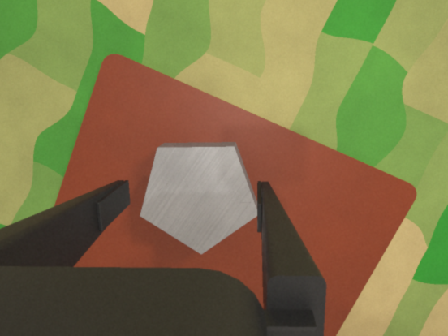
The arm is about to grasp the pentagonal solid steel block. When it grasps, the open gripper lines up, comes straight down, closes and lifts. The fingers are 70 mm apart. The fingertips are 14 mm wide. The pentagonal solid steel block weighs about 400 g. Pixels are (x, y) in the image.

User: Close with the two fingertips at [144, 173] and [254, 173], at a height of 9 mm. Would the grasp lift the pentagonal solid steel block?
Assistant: Yes
